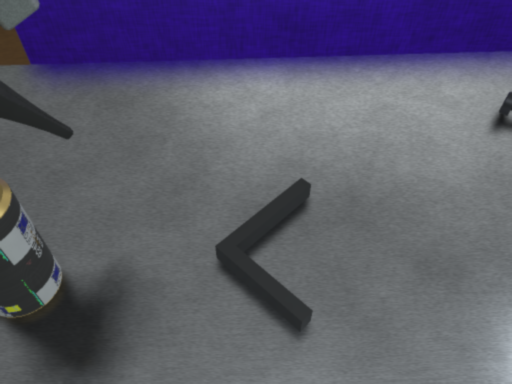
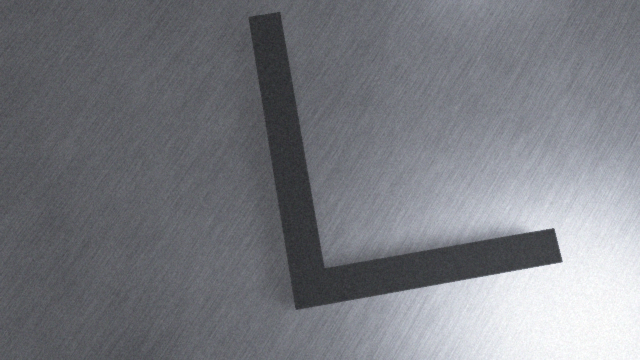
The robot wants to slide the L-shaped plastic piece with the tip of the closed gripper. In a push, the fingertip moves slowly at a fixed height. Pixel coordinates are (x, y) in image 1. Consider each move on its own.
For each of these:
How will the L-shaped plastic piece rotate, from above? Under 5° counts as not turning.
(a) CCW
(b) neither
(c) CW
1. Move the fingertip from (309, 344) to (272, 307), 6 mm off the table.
b
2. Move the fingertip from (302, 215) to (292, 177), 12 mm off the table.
a
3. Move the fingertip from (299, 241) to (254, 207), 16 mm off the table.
a
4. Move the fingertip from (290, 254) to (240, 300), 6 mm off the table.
c
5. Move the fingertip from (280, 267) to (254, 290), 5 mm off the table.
c
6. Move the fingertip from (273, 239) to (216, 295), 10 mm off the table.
b
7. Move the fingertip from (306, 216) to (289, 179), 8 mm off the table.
a
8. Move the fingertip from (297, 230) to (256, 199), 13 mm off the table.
a
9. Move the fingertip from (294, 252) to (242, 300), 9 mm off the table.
c
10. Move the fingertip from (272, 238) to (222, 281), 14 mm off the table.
b
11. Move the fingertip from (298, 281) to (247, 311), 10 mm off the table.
c
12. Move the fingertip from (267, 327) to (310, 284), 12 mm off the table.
a
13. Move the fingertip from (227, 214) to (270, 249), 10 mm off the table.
b
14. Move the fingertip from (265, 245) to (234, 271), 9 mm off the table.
b
